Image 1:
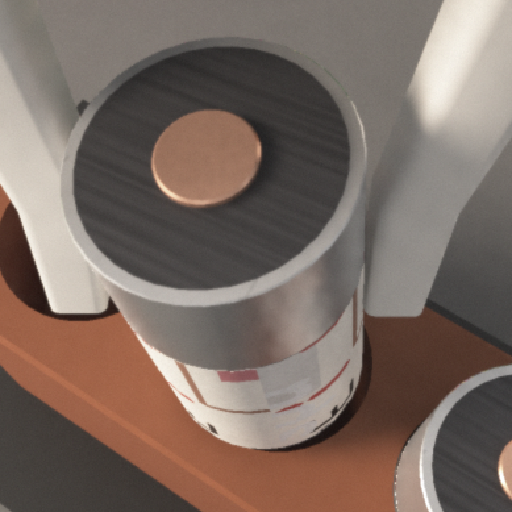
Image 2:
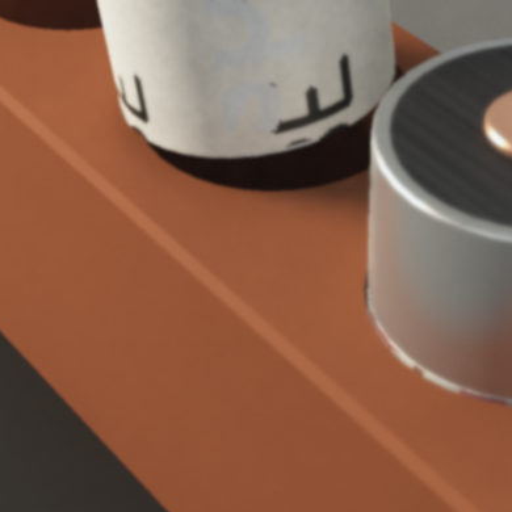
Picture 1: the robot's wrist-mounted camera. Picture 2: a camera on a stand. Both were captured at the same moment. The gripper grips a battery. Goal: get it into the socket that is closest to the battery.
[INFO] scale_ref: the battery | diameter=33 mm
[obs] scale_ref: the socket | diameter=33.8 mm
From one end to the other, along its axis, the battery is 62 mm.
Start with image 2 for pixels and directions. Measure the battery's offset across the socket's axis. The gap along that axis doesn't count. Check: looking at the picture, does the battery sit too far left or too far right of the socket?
Too far left
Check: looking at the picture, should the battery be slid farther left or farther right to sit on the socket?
Farther right
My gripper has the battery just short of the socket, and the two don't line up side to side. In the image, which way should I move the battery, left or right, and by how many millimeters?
Right, 2.2 mm
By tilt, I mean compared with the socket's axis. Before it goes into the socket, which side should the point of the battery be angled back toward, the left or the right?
It should be angled back toward the left.
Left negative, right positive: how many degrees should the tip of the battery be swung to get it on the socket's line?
-6°
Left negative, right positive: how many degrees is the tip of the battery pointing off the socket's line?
6°
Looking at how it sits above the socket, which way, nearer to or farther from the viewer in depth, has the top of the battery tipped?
Away from the viewer
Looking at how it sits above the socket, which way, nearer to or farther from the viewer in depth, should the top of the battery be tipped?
Toward the viewer
